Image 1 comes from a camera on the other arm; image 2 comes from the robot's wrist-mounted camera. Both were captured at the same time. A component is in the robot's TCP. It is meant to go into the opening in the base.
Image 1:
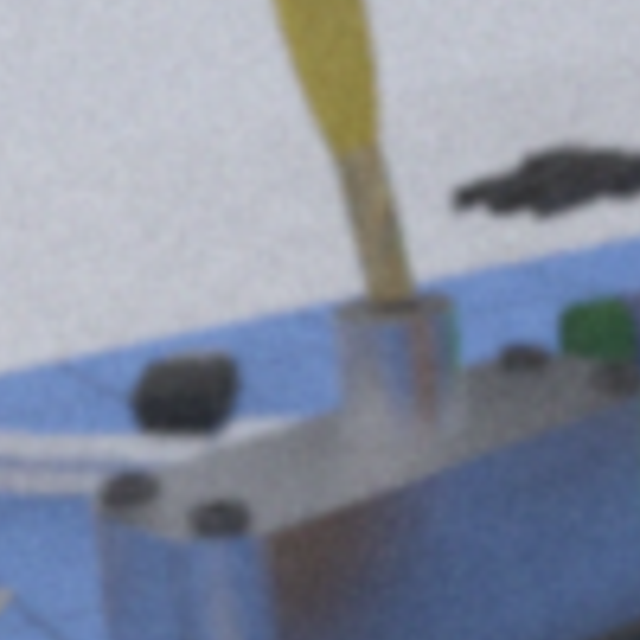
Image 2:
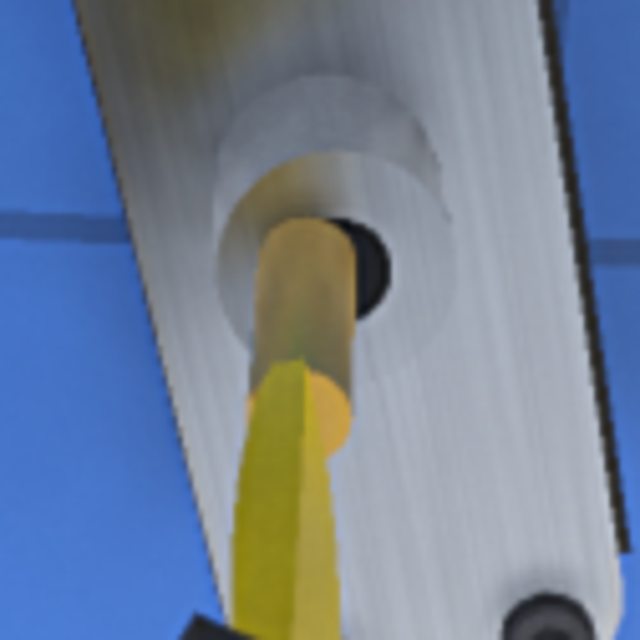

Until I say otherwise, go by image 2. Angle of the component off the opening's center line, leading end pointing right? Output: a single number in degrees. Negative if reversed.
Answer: 4
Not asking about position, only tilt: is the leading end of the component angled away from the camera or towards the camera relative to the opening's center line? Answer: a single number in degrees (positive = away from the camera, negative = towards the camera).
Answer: -7
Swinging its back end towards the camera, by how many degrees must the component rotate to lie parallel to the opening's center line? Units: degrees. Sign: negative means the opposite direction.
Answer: 7
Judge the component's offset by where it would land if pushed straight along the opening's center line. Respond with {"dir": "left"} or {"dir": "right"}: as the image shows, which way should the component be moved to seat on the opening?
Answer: {"dir": "right"}
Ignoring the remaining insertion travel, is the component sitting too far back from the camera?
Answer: No.
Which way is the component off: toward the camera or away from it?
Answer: Toward the camera, 1.1 mm.
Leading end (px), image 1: [392, 295]
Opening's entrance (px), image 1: [393, 306]
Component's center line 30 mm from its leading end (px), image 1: [326, 29]
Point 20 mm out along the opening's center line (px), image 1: [375, 125]
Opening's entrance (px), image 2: [336, 272]
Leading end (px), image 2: [307, 260]
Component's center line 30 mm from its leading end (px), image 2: [291, 554]
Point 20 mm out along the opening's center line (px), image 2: [354, 413]
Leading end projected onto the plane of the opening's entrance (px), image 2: [307, 255]
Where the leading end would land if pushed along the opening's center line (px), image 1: [393, 301]
